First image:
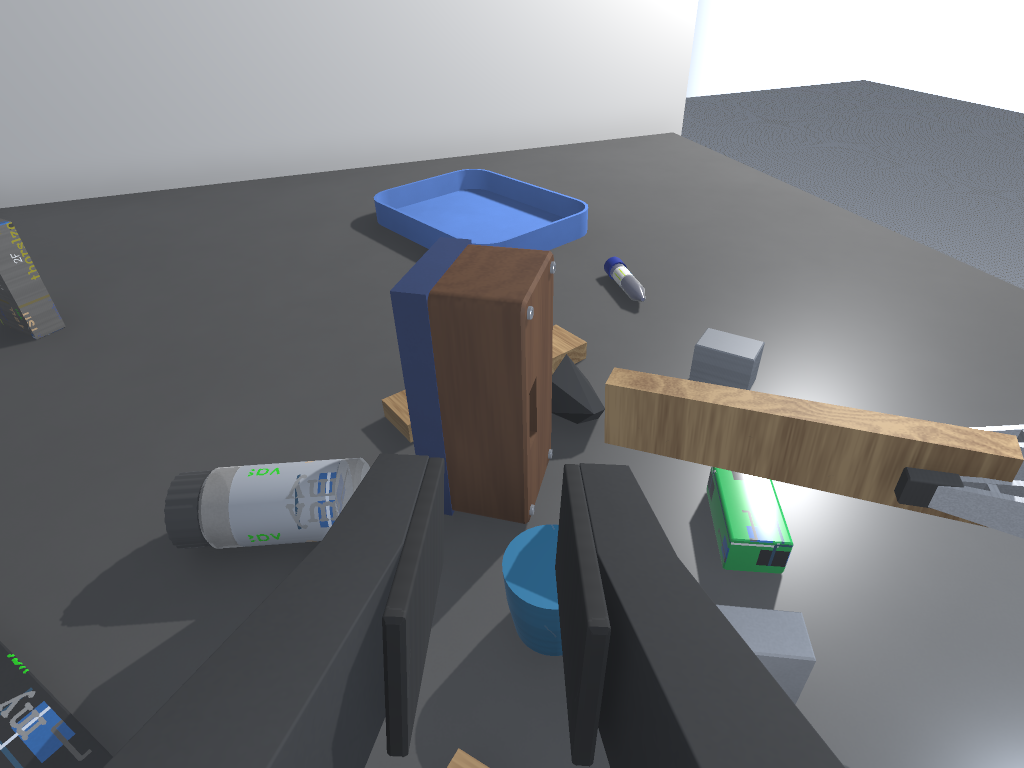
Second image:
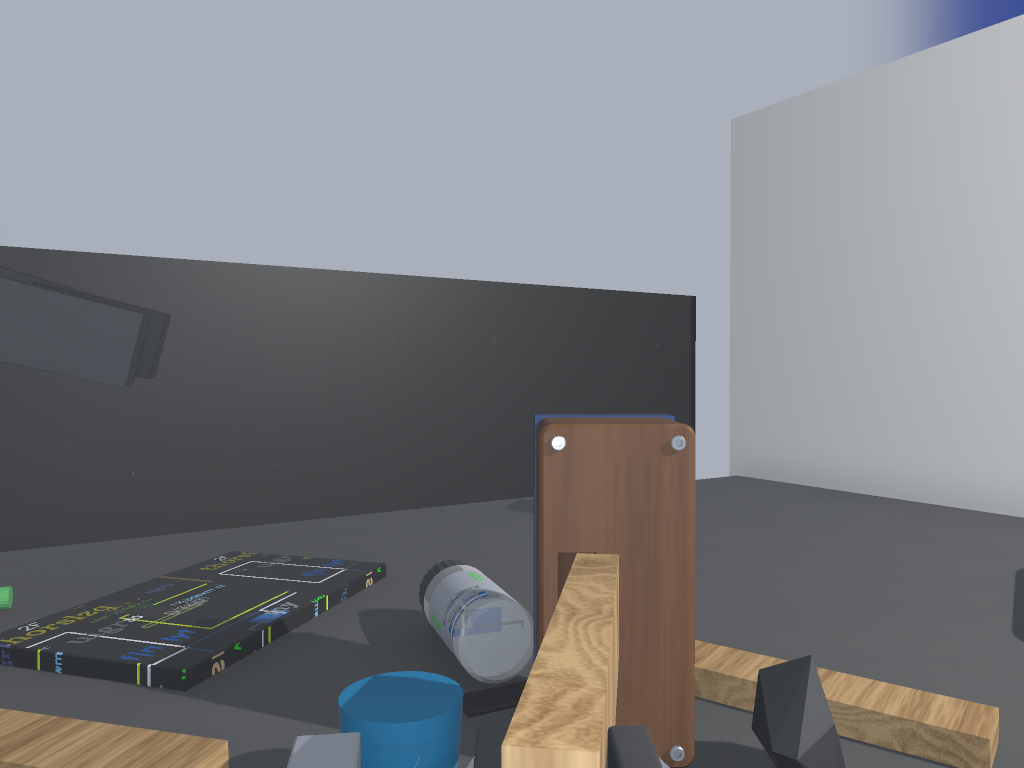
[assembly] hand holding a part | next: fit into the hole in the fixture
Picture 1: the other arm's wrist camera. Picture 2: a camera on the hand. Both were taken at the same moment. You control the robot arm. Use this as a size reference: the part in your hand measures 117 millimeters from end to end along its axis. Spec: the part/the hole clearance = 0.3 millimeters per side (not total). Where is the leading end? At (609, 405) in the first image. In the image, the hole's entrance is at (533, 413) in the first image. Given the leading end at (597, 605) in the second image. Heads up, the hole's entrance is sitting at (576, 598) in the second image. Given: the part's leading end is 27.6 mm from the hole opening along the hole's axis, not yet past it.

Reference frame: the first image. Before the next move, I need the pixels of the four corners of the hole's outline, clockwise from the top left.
(536, 375), (536, 432), (529, 450), (529, 393)
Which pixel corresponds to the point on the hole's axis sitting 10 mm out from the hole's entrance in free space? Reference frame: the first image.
(559, 417)
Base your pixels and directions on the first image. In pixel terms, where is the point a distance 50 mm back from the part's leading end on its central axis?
(756, 434)
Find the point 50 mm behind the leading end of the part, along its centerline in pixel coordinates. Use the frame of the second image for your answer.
(586, 669)
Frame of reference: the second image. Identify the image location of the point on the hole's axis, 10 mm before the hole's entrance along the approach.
(579, 608)
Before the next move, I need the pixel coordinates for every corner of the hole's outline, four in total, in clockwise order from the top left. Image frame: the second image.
(557, 552), (596, 552), (596, 643), (557, 643)
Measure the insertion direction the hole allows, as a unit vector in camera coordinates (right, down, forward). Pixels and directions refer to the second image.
[0.00, -0.02, 1.00]
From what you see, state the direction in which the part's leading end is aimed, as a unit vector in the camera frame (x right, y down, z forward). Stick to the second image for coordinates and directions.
[0.16, 0.03, 0.99]
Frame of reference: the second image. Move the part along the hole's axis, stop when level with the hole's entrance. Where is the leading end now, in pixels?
(587, 576)
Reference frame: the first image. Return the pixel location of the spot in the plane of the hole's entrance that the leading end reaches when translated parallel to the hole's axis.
(535, 395)
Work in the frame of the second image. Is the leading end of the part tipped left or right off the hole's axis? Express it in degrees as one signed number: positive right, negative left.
8
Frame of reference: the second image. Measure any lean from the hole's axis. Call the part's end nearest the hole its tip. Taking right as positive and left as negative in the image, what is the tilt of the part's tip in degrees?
8°
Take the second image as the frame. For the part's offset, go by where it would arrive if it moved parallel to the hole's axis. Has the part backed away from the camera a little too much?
No
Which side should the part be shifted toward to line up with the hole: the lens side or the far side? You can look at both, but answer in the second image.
the far side
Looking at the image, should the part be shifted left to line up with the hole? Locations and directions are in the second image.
Yes
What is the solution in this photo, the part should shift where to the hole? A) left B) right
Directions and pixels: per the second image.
A
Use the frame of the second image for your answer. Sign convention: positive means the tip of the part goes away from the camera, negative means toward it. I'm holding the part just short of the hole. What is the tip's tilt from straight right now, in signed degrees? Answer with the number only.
6
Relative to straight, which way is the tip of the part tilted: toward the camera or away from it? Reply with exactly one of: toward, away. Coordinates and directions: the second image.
away
